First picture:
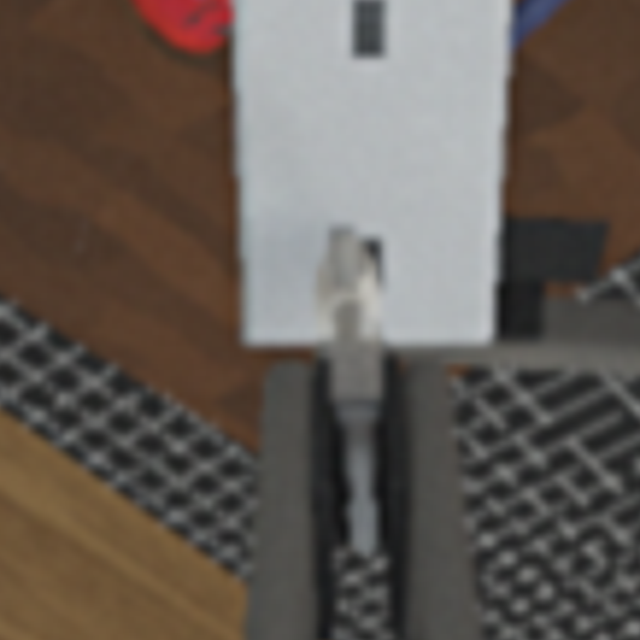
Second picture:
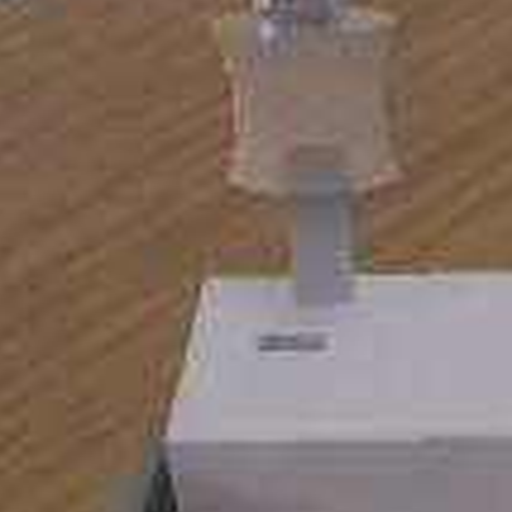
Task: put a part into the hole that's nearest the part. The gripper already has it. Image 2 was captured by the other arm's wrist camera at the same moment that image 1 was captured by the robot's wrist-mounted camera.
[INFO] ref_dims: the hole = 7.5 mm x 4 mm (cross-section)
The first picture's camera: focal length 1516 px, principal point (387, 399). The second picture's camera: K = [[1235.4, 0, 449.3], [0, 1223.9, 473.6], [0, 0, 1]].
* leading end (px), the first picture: (342, 249)
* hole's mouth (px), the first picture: (365, 266)
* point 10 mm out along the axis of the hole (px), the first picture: (367, 299)
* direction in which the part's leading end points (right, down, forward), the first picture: [-0.06, -0.50, 0.86]
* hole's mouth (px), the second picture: (291, 340)
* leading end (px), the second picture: (326, 297)
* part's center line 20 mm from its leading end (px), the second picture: (312, 140)
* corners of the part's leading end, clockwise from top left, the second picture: (297, 290), (355, 288), (355, 304), (296, 306)
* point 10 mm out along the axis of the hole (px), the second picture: (284, 266)
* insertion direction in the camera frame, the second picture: [0.00, 0.77, 0.64]
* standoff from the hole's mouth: 4 mm
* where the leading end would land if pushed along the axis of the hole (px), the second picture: (328, 325)
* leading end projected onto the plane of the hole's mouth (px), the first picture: (342, 237)

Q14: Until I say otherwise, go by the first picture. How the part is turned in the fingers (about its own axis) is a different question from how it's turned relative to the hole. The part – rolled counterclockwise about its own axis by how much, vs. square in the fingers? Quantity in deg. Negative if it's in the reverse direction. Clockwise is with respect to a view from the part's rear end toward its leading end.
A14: 0

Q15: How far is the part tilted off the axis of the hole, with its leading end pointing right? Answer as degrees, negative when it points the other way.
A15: -2

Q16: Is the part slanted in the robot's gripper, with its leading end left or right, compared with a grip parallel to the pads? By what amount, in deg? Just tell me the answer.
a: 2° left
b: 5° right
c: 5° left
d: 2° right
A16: a

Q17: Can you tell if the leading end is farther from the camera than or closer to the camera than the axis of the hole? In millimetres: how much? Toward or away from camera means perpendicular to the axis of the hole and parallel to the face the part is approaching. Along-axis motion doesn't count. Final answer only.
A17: 4 mm closer

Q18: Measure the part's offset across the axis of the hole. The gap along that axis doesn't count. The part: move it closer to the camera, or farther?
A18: Farther
